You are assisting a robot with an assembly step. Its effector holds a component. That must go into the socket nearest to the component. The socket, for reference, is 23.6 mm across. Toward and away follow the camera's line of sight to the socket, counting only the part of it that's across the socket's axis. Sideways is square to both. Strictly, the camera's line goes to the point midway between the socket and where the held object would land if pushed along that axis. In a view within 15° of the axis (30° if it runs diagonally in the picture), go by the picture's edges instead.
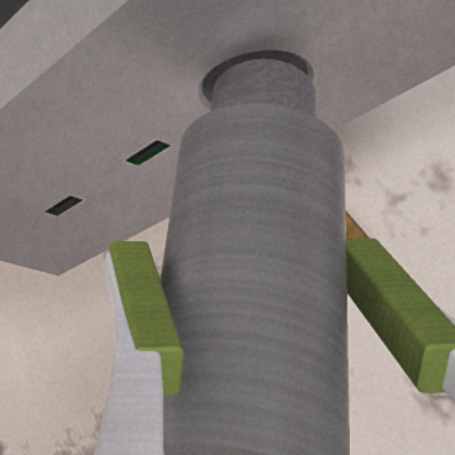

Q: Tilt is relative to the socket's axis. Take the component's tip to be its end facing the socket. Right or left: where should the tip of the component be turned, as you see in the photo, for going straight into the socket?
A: left
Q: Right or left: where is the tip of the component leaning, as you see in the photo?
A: right
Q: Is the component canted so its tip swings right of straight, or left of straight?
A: Right
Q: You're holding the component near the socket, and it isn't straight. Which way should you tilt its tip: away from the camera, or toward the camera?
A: toward
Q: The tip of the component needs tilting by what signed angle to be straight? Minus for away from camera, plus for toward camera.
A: +10°
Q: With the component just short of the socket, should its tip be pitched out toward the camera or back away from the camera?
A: Out toward the camera
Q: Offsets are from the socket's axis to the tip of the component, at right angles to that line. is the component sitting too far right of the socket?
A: yes
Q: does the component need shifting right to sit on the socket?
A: no
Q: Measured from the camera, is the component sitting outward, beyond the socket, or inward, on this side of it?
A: Inward
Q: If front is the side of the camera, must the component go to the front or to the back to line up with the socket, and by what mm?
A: To the back, 3.8 mm.
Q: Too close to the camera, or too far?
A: Too close.
